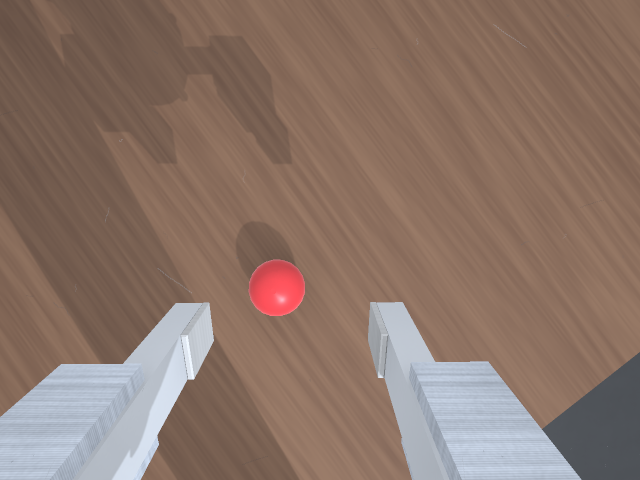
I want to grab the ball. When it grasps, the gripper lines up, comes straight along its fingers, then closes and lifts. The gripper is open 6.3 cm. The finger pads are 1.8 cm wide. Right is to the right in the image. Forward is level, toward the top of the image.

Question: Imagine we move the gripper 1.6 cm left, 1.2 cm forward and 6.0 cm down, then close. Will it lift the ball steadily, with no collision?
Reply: No.

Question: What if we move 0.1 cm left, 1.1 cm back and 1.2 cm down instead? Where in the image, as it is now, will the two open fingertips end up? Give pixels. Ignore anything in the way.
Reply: [219, 340] and [362, 339]

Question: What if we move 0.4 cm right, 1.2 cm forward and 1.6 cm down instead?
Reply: [232, 285] and [370, 285]
